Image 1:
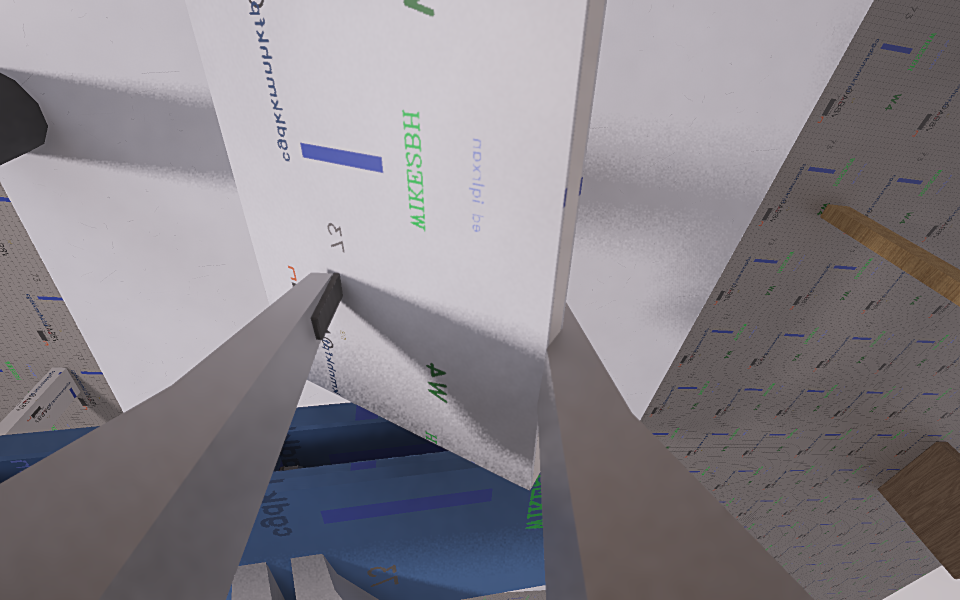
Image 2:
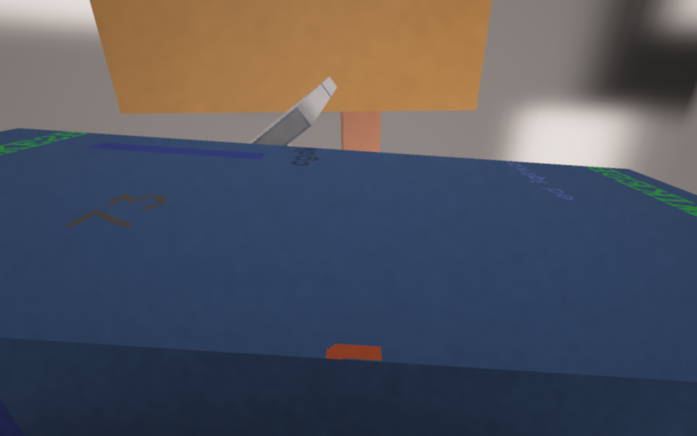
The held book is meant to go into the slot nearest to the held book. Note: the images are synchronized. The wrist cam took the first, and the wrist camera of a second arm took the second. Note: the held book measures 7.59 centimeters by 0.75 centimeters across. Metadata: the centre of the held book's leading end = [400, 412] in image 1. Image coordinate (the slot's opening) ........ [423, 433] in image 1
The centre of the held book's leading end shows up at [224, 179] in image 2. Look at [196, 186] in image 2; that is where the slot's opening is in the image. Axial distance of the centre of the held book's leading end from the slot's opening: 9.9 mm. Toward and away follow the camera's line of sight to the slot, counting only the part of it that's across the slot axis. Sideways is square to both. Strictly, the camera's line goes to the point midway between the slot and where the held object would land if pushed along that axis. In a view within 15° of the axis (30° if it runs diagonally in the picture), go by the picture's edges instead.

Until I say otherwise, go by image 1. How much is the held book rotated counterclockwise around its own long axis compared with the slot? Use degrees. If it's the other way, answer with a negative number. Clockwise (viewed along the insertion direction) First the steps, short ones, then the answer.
Across its leading end, its midline runs from [298, 363] to [536, 477]
Matched to the slot, that would run from [241, 429] to [544, 397]
So it's rolled about 40° clockwise
Answer: -40
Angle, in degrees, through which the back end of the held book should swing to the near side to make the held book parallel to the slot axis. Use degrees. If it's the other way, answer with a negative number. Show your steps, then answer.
Leading end at [400, 412]
50 mm back along its center line: [380, 227]
If it were straight, that would be at [382, 234]
The difference has a component of 6.9 px to the far side
At about 2.24 px/mm, that's 6.9 / 2.24 = 3.1 mm
Its back end leans asin(3.1 / 50) = 4° that way, so its leading end points to the near side
Answer: 4
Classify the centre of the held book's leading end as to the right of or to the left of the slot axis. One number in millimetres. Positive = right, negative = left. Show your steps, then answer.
Leading end at [400, 412], slot at [423, 433]
Gap along the axis ≈ 9.9 mm
Pushed straight in, it lands at [403, 437]
Its miss has a component of 20.6 px left
Scale that way ≈ 3.78 px/mm
Offset = 20.6 / 3.78 = 5.4 mm
Answer: -5.4
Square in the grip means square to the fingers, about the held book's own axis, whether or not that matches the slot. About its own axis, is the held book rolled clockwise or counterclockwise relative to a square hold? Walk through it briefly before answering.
Across its leading end, its midline runs from [298, 363] to [536, 477]
Square in the fingers, that would run from [253, 407] to [549, 417]
So it's rolled about 28° clockwise
Answer: Clockwise
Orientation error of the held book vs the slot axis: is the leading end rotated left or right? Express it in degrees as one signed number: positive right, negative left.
1
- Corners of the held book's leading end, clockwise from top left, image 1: [287, 370], [308, 356], [543, 465], [529, 490]
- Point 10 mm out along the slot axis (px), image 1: [422, 408]
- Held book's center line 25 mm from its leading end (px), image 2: [247, 157]
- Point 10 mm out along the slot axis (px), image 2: [209, 176]
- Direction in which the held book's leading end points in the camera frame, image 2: [-0.04, 0.49, -0.87]
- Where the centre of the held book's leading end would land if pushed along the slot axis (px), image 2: [213, 188]
